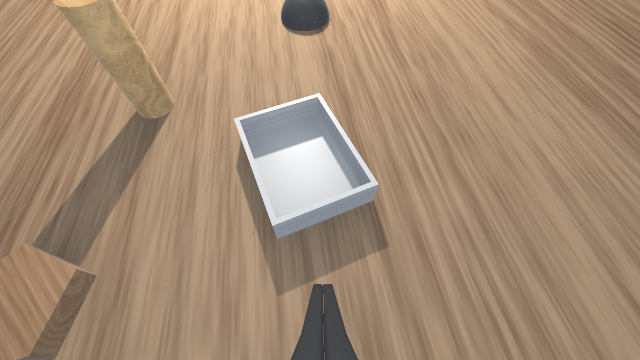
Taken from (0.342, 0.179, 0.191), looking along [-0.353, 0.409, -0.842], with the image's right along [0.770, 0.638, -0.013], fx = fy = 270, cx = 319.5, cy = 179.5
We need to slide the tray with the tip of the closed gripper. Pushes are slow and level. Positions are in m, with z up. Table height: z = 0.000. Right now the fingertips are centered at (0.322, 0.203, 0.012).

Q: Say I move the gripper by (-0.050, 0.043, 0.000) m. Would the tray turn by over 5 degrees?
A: No

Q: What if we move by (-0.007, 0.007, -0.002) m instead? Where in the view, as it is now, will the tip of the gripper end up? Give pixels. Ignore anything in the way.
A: (320, 278)
